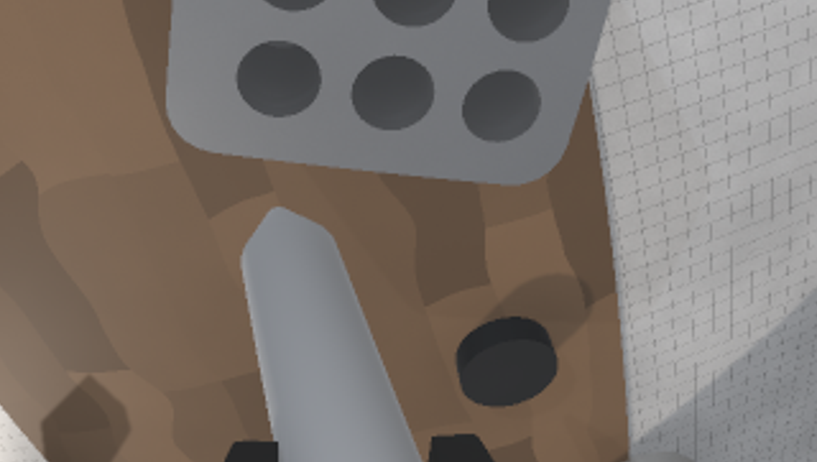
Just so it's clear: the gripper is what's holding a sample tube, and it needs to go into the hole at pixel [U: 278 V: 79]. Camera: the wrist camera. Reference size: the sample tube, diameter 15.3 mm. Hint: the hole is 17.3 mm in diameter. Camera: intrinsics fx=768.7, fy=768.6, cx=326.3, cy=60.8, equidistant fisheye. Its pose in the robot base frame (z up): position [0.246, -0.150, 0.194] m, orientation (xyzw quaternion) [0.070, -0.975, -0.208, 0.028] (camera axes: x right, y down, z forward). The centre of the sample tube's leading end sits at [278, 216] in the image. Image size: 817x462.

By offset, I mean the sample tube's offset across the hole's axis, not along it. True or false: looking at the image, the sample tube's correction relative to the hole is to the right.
False

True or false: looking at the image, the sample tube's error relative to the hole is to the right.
True

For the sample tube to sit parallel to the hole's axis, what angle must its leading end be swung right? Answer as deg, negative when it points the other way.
9

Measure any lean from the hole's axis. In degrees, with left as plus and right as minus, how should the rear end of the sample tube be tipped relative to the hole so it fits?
+9°

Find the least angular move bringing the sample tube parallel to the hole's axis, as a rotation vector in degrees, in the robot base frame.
[-7, 9, 0]

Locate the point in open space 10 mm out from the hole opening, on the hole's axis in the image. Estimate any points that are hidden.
[277, 102]

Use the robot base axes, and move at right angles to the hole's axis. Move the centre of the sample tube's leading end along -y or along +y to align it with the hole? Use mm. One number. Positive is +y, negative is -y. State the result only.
-9.8

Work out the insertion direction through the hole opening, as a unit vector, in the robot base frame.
[0.00, 0.00, -1.00]

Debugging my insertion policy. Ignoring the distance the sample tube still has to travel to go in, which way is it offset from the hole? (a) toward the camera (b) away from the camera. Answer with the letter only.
b

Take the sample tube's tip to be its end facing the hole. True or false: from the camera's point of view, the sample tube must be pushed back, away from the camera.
False

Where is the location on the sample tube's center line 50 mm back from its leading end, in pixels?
[337, 424]

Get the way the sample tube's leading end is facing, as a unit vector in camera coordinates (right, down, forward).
[-0.19, -0.32, 0.93]

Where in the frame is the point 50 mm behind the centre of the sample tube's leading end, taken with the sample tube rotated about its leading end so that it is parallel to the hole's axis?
[267, 453]

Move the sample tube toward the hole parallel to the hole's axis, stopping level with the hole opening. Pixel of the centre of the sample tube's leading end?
[282, 122]

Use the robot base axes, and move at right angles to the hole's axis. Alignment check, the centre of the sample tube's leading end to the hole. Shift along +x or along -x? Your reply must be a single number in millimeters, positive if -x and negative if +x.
-2.1

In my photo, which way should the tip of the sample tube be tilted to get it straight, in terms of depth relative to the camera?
Toward the camera

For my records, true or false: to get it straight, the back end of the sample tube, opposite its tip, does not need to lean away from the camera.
False

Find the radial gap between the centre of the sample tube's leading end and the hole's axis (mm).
10.0 mm

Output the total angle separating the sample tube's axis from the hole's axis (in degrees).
11°
